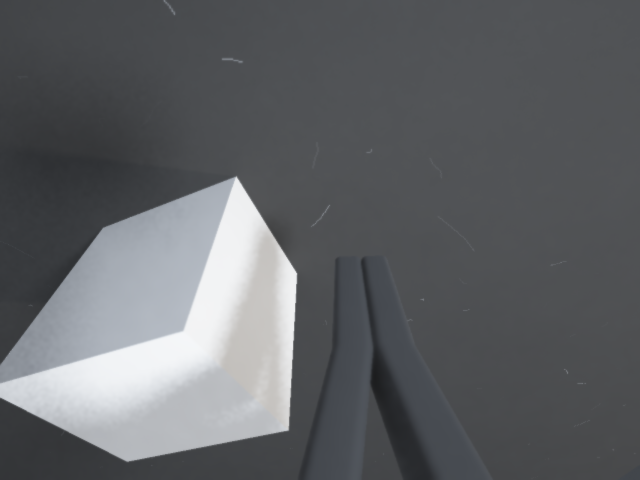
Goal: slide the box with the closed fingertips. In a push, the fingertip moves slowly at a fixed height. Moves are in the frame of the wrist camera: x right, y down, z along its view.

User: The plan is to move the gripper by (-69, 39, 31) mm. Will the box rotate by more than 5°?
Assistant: No.
